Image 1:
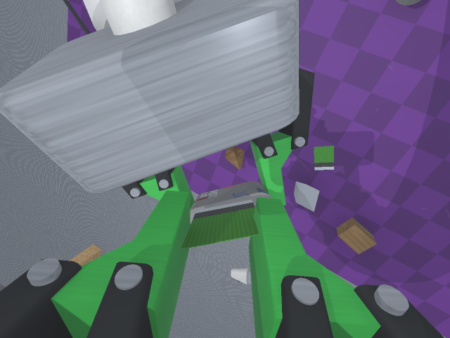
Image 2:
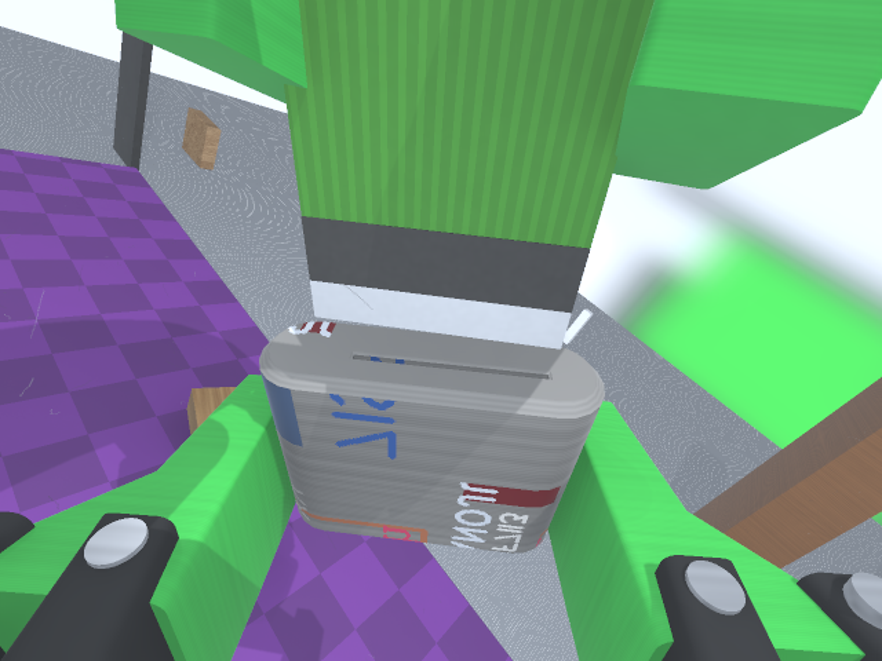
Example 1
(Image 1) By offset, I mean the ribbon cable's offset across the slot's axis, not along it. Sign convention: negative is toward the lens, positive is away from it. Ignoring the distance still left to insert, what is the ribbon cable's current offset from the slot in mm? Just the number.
-6.7

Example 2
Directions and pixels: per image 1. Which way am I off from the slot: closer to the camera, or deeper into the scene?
Closer to the camera.

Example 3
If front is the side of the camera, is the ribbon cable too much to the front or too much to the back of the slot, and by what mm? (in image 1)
Too much to the front, 6.7 mm.

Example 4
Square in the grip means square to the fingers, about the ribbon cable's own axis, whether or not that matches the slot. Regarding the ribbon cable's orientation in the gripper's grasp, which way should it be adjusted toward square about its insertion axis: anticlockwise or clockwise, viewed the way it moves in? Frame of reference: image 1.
Clockwise

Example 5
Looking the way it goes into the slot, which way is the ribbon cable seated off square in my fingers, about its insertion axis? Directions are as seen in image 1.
Counterclockwise

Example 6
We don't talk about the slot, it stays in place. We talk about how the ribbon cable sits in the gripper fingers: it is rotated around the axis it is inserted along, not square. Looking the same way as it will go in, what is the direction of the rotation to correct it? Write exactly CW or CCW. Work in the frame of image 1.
CW

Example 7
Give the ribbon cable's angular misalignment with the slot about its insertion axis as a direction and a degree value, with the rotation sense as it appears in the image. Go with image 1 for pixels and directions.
clockwise 2.9 deg

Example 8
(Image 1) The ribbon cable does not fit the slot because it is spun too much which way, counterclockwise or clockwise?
clockwise

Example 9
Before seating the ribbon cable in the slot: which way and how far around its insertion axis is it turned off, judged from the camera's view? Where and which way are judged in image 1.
clockwise 2.9°
